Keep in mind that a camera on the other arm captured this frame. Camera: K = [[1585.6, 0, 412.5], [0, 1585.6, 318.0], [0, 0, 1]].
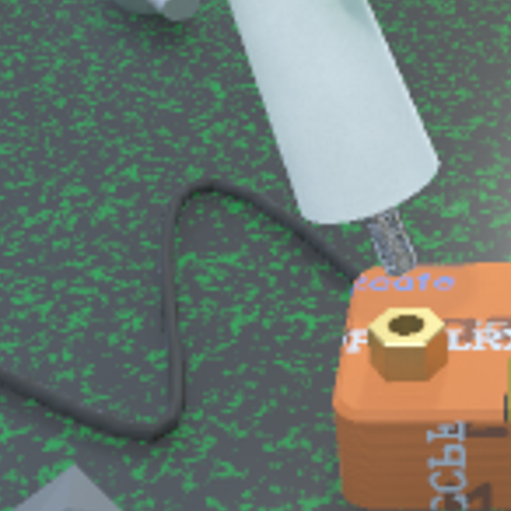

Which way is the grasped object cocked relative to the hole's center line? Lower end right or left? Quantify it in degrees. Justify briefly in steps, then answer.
Lower end at [401, 268]
50 mm back along its center line: [300, 9]
If it were straight, that would be at [384, 0]
The difference has a component of 84.8 px left
At about 6.2 px/mm, that's 84.8 / 6.2 = 13.7 mm
Its top leans asin(13.7 / 50) = 16° that way, so its lower end points right
So: right, 16°

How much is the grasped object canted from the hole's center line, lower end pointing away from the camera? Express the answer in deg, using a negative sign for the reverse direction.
-4
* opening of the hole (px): [406, 324]
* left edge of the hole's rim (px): [387, 326]
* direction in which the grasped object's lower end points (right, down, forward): [0.33, 0.83, 0.45]
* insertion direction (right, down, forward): [0.05, 0.84, 0.54]
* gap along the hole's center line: 10.9 mm
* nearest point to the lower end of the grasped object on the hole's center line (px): [402, 273]
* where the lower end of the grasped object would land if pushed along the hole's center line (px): [405, 320]
